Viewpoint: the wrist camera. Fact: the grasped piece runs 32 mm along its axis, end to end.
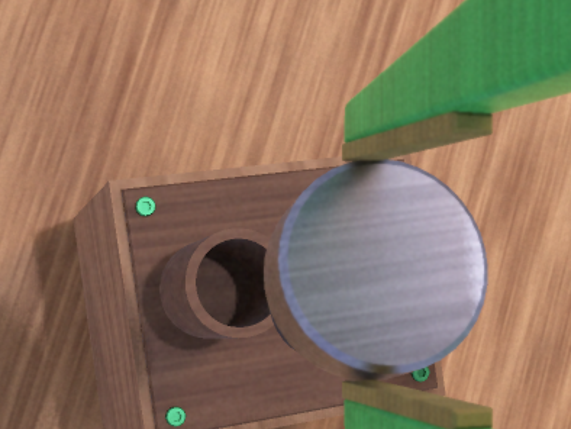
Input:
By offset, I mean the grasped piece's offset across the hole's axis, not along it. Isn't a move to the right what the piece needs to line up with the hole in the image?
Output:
Yes
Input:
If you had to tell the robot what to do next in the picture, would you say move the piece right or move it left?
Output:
I'd say move it right.
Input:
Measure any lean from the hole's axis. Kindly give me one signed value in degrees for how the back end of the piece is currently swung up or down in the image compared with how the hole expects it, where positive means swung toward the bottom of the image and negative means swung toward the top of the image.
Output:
-7°
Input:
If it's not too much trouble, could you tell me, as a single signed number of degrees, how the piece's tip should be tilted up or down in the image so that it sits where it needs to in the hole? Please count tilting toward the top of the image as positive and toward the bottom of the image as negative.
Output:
+7°
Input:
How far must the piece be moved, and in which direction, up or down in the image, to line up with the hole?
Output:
8.0 mm up
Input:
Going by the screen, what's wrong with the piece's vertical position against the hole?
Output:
It's low
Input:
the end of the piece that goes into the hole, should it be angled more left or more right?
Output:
left
